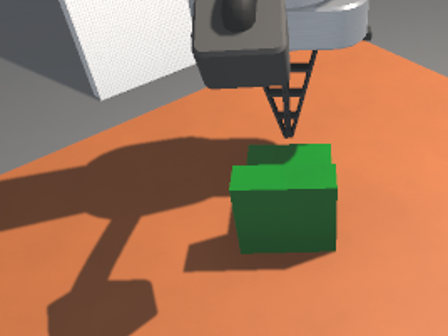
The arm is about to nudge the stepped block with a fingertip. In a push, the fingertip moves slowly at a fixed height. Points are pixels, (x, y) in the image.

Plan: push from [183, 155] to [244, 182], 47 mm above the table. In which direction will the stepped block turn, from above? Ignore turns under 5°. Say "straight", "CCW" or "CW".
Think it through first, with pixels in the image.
In the image, it goes mostly right.
The center of mass is at [288, 196]. Projected to the push's height, it's at [285, 158].
The push's line passes below the center of mass.
Pushing right, below the center of mass, turns it counterclockwise.
Answer: CCW
